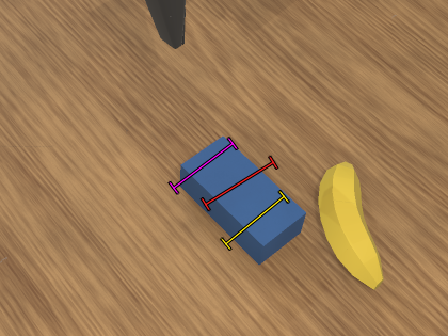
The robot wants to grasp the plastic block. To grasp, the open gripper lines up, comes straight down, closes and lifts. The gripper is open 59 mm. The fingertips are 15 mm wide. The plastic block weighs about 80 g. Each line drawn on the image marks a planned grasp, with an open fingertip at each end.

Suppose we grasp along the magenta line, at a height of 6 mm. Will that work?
Yes.
